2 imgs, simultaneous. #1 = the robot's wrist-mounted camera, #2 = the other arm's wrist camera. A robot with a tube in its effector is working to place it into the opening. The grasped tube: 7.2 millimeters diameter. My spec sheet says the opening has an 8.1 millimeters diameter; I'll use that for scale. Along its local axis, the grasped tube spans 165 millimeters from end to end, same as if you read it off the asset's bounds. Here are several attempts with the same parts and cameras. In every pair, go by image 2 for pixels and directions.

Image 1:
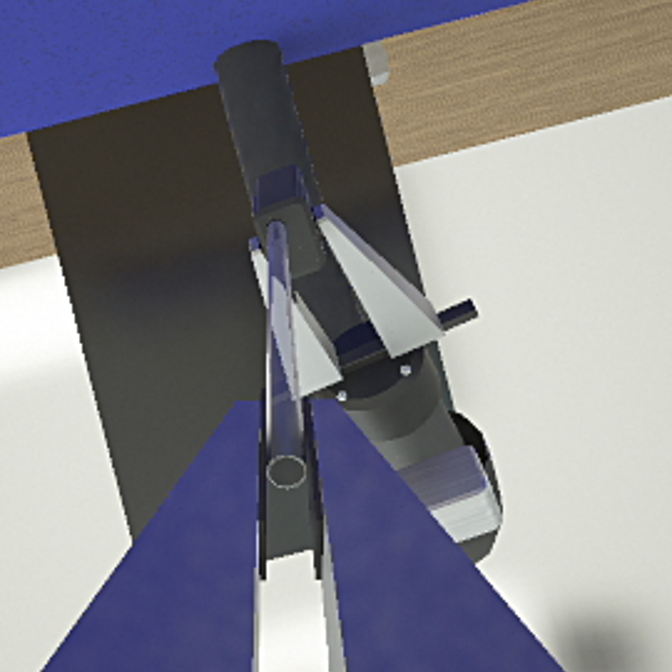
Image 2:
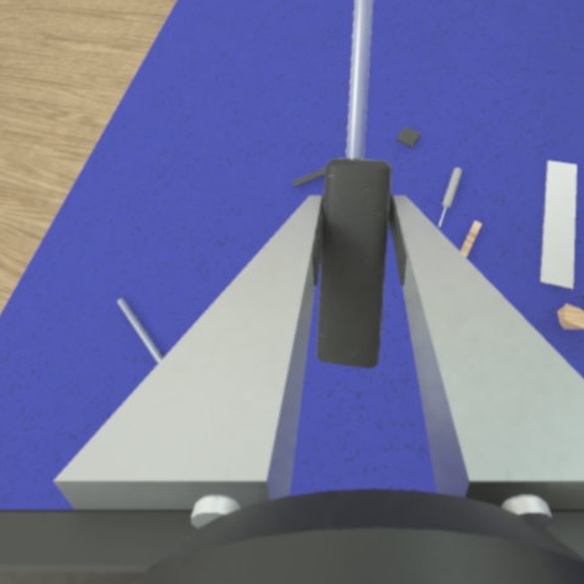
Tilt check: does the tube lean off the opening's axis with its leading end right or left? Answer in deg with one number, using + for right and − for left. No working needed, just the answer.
0
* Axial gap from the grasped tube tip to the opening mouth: 0.1 mm

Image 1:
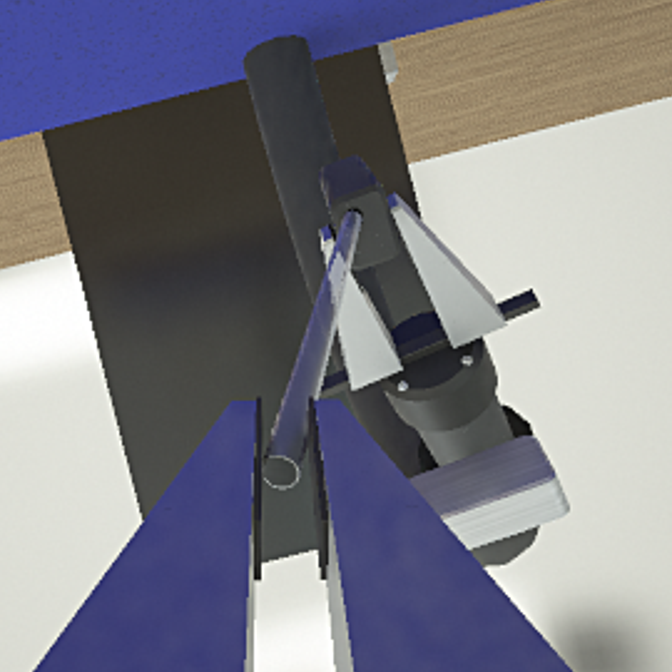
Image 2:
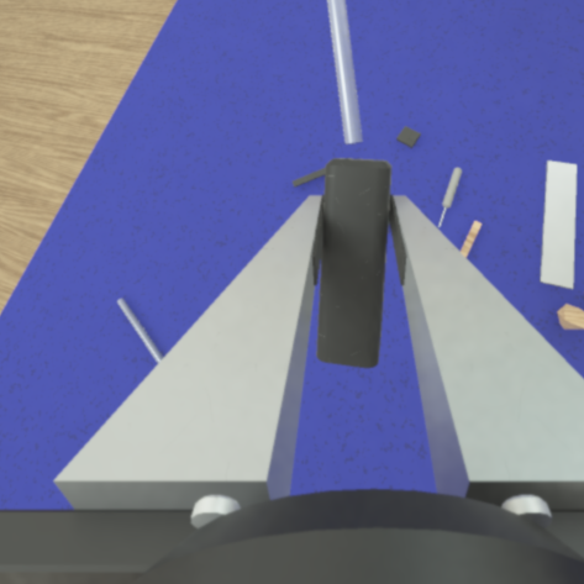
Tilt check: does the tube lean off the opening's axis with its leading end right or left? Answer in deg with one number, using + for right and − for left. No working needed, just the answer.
10
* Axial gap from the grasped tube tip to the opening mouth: 6.2 mm
